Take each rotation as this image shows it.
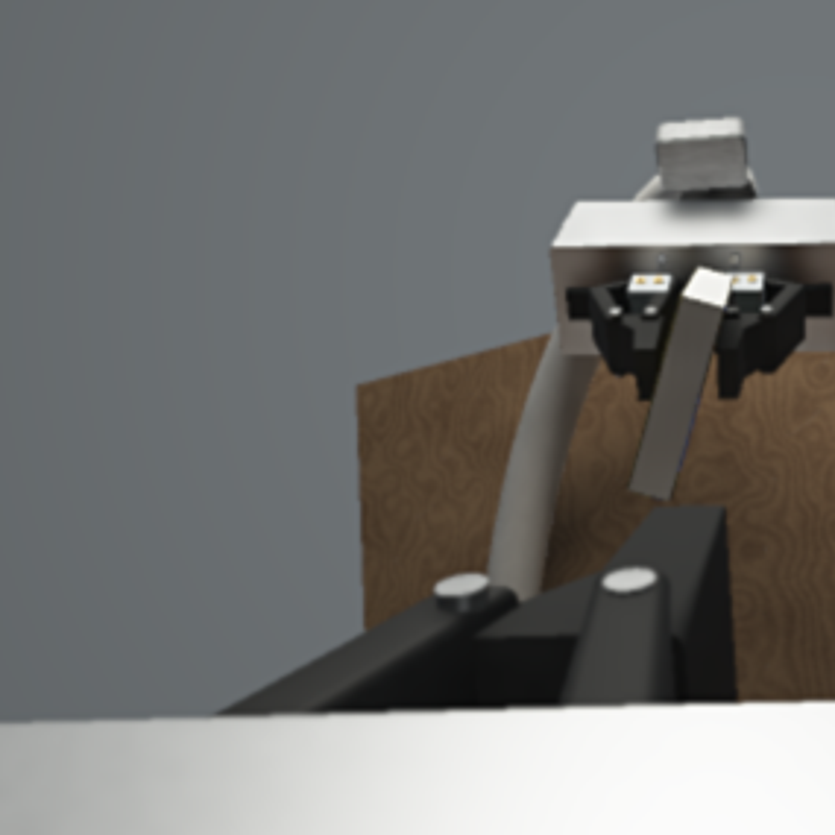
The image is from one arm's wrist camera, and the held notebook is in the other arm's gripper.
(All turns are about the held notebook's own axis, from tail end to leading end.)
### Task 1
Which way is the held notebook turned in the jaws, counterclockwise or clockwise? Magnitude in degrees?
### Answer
17° clockwise
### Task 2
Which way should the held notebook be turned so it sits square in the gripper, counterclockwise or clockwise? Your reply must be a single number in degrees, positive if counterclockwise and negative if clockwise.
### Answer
17
